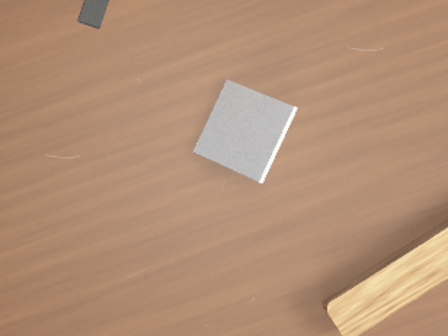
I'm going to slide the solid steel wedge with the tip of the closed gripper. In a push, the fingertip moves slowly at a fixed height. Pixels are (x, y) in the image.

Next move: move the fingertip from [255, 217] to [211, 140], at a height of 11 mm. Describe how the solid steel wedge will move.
It slides, and turns clockwise by about 25° (seen from above).
